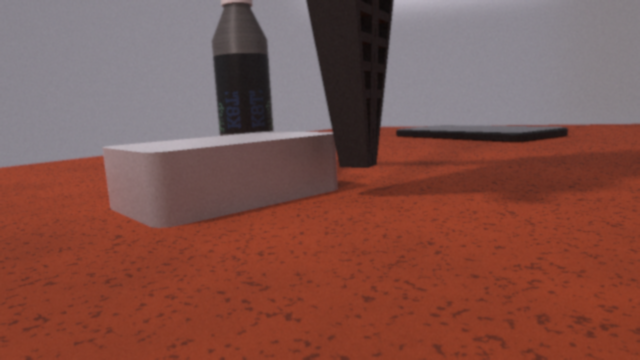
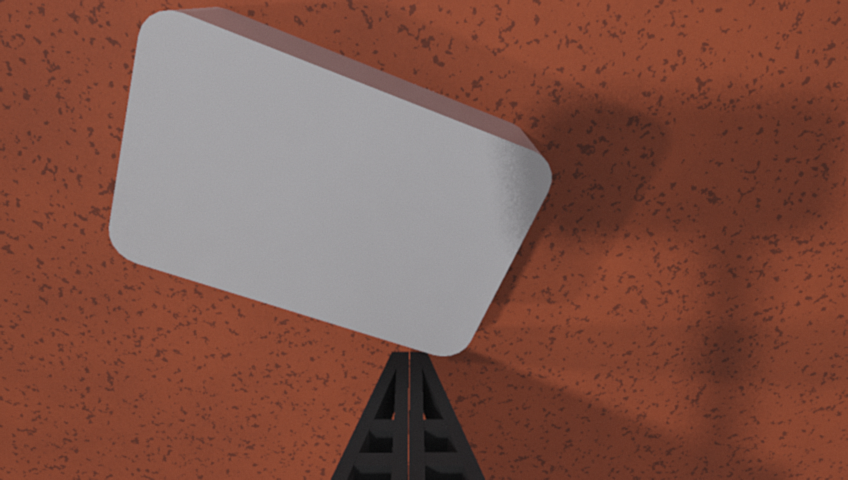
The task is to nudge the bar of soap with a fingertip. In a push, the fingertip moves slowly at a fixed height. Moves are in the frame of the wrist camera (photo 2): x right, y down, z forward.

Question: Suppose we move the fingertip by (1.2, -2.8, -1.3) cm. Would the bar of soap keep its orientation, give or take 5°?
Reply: No
